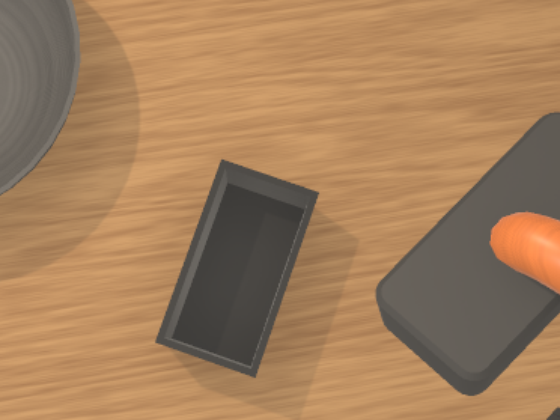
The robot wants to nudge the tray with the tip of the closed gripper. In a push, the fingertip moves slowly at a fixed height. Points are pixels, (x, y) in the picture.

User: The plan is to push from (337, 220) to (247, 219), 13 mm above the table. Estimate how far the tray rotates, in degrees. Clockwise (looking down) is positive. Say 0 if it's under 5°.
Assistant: -30
